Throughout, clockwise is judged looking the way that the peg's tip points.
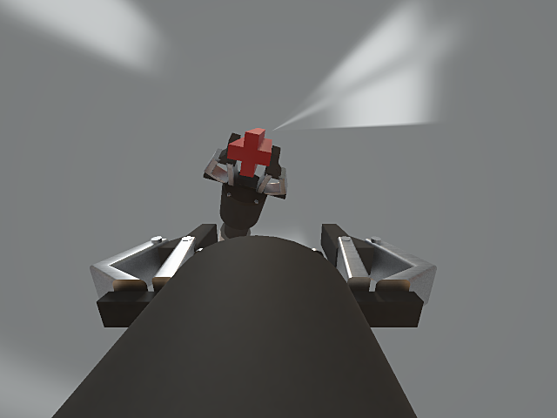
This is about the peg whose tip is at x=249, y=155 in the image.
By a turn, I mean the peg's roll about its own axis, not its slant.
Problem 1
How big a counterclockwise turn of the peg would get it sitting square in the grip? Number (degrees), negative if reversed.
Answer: 6
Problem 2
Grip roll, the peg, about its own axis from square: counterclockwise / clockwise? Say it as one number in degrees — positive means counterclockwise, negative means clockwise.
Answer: -6
